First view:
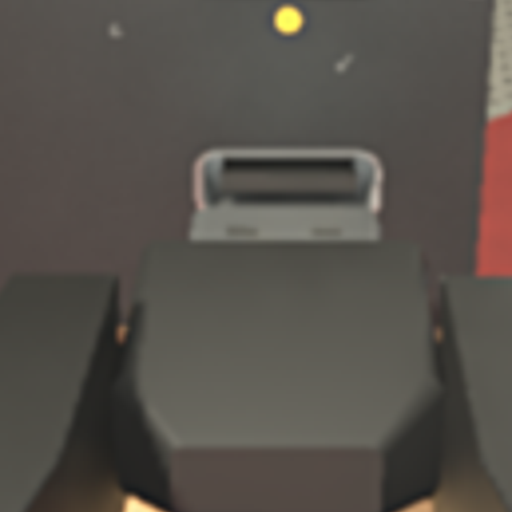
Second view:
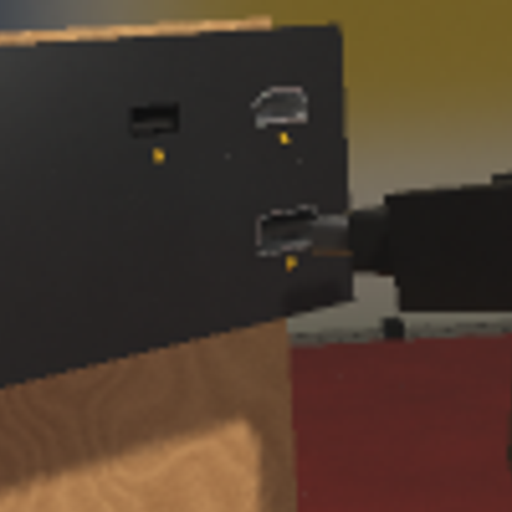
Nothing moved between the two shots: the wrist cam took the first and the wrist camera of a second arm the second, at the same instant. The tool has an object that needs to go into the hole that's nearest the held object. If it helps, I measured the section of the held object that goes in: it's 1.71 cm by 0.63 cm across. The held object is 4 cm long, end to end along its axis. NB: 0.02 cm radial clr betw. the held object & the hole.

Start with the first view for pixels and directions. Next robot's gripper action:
It's lined up and straight, so push it straight in.
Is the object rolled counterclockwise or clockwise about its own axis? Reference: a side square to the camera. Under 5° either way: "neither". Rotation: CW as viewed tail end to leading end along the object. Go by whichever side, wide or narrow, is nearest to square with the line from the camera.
neither
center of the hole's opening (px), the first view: [288, 186]
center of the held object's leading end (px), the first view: [285, 236]
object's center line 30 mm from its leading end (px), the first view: [279, 412]
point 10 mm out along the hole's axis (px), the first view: [286, 229]
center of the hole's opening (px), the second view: [287, 230]
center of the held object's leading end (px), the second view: [337, 232]
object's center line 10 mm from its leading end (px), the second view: [380, 234]
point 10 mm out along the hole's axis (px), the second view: [329, 232]
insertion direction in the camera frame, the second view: [-0.73, -0.02, 0.68]
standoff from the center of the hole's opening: 11.9 mm
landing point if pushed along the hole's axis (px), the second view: [287, 229]
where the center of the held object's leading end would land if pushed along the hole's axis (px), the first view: [287, 184]
